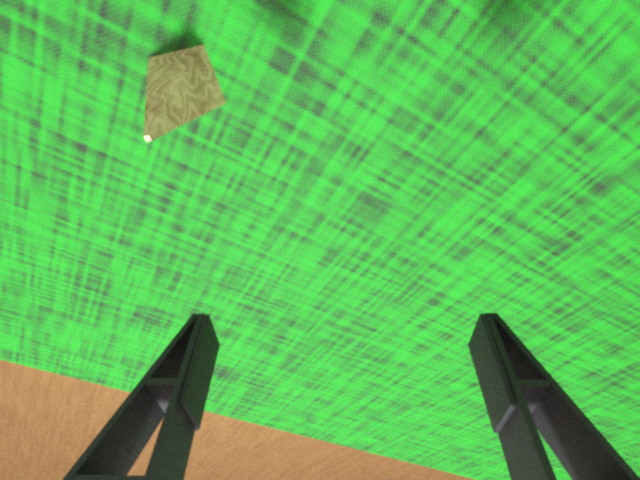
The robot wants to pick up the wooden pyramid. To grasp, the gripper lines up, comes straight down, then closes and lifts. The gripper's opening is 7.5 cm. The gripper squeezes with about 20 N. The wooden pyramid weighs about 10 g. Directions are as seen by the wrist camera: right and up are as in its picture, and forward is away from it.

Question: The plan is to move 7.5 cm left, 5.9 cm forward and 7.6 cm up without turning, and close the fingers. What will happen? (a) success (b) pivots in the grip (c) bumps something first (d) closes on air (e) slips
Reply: a
